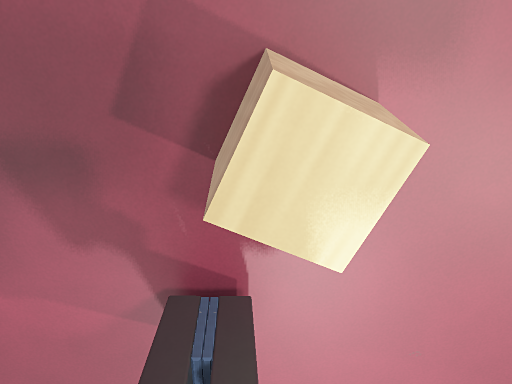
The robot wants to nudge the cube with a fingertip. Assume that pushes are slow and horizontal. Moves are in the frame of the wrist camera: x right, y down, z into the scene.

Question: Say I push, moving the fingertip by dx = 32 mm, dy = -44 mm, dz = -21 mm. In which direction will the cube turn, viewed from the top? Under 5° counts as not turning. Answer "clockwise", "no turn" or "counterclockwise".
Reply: counterclockwise

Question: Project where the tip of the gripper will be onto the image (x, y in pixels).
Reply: (343, 152)

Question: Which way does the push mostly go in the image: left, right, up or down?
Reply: up

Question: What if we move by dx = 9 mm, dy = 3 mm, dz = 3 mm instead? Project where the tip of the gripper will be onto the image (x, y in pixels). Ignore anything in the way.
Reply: (242, 327)
